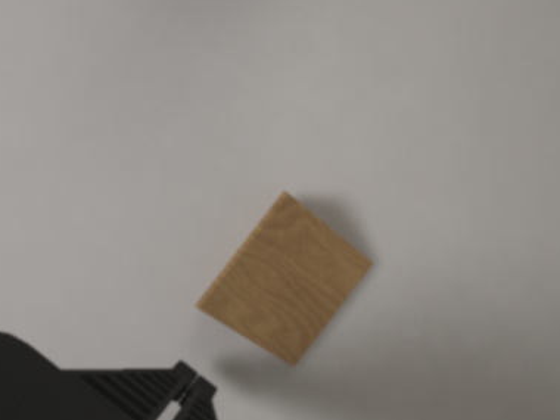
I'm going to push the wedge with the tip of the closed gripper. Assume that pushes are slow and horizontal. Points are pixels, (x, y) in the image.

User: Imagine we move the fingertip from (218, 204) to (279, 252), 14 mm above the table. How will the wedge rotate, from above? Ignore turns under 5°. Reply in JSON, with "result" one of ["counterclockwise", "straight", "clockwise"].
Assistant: {"result": "clockwise"}

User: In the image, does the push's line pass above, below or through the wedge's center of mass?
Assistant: Above it

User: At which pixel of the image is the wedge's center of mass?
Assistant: (277, 273)
